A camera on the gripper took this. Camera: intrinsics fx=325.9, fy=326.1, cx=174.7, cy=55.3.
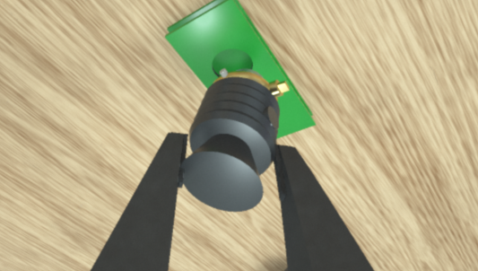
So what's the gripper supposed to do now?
Tilt the gripped component's tail end 12° to the right and 5° further from the camera, pivoting on its tip. Move the gripped component 7 mm to the left and 2 mm nearer to the camera. Then push it straight in.
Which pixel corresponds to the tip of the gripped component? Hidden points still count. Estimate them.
(246, 84)
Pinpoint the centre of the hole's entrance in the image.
(232, 65)
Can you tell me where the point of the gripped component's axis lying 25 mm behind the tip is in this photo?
(238, 115)
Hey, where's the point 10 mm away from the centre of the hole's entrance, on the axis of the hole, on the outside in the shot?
(232, 77)
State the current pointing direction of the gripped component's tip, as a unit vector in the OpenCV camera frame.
[0.33, -0.49, 0.81]
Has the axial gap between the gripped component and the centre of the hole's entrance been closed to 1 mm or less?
no
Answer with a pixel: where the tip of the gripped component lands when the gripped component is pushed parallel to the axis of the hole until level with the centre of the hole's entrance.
(245, 67)
